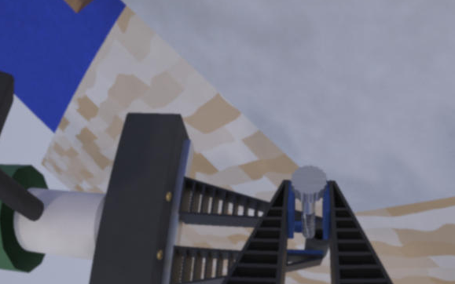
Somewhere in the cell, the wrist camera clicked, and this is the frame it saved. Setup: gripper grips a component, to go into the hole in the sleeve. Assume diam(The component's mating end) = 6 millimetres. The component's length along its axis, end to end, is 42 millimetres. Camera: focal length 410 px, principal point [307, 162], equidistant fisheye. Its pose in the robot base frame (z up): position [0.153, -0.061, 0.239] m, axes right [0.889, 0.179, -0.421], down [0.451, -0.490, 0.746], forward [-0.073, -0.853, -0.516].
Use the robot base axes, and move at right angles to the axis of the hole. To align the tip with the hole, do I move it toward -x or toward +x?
+x
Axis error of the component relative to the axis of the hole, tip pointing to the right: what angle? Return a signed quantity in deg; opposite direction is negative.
5
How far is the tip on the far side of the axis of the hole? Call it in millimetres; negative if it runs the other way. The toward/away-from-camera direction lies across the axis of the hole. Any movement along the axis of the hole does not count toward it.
-9
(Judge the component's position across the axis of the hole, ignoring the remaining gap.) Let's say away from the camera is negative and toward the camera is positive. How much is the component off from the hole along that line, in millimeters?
+9 mm
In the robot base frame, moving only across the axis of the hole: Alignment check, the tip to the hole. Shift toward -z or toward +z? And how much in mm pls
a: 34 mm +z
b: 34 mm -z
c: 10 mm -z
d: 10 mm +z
c
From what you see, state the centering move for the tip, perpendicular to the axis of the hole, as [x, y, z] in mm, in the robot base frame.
[3.0, 1.2, -10.3]
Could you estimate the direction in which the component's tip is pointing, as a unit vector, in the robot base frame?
[0.23, -0.97, 0.09]
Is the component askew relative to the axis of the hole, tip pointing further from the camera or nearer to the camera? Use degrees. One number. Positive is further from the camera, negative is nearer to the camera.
-11
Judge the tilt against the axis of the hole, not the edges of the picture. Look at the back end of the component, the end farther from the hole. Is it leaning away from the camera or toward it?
Away
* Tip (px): [308, 233]
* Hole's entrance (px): [319, 233]
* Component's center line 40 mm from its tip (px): [308, 182]
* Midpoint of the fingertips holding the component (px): [308, 194]
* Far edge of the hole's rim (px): [320, 228]
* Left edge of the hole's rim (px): [313, 232]
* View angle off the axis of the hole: 19°
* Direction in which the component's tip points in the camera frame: [0.00, 0.64, 0.76]
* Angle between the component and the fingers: 71°
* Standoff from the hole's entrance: 25 mm
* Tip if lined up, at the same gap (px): [323, 217]
